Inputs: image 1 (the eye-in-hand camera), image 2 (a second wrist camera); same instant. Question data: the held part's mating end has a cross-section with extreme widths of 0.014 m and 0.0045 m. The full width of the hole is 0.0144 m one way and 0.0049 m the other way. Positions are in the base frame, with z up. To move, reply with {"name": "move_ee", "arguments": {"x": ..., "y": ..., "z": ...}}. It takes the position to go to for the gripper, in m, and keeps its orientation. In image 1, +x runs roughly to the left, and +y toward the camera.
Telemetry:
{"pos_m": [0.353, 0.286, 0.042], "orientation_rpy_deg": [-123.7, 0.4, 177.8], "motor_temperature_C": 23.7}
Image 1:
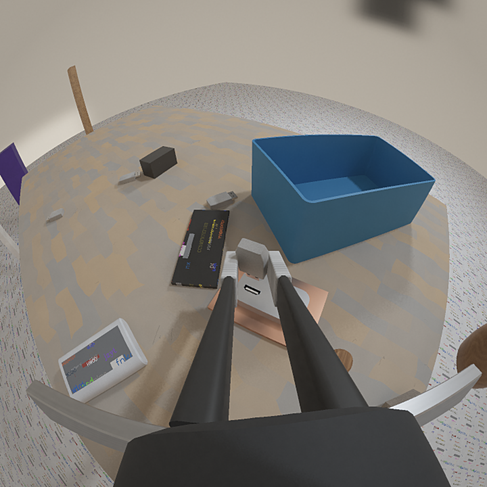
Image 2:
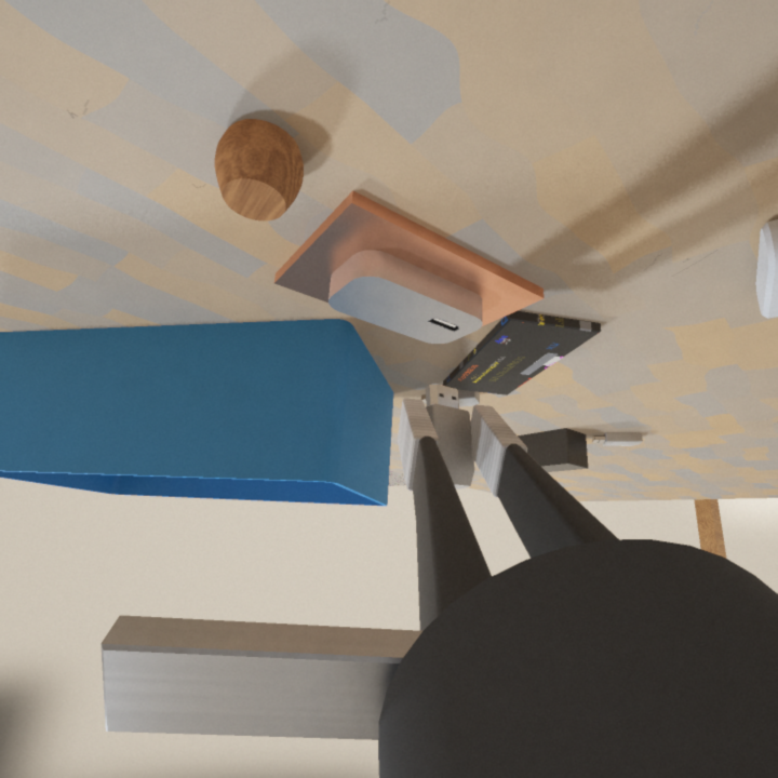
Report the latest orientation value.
[-123.7, 0.4, 177.8]

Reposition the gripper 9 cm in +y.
{"name": "move_ee", "arguments": {"x": 0.353, "y": 0.376, "z": 0.042}}
